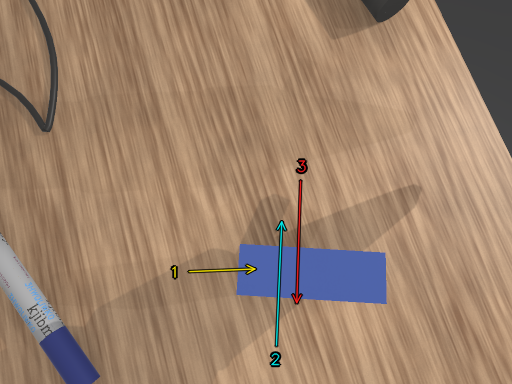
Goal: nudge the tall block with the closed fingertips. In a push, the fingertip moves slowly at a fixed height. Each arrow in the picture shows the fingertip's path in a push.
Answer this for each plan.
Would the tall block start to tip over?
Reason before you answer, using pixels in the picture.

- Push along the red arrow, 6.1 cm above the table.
Center of mass: (295, 267)
Path: (300, 180) to (296, 302)
The push is 6.1 cm up, and the edge of the base is 1.0 cm past the center of mass.
Tipping takes table friction over about 0.2, and most tables have more.
Answer: Yes.
